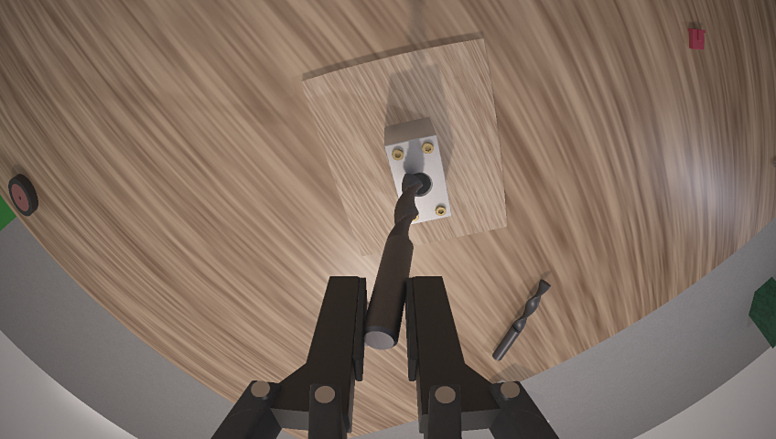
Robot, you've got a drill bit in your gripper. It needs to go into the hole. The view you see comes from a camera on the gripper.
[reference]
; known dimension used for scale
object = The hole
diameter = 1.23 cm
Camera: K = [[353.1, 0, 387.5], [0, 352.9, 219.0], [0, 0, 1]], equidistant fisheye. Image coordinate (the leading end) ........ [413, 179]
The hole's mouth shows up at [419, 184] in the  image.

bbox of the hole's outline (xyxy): [406, 173, 431, 195]
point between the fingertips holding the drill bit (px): [385, 289]
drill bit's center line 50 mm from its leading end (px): [400, 239]
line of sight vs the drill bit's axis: 27°
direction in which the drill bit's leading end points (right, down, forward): [0.15, -0.54, 0.83]
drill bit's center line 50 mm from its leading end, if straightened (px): [421, 238]
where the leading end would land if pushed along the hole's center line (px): [413, 177]
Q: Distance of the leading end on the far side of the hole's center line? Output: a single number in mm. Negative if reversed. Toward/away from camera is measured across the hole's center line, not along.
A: -4.5
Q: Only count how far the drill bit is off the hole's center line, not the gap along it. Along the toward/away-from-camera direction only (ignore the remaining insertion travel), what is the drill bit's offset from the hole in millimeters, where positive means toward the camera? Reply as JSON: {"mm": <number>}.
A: {"mm": 4.5}
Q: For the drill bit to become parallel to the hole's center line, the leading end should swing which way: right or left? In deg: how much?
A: left, 9°
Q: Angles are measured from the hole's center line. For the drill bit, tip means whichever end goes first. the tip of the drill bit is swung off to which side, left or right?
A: right
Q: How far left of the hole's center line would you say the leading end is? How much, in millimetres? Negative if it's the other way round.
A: +2.4
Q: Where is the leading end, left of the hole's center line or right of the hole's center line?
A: left
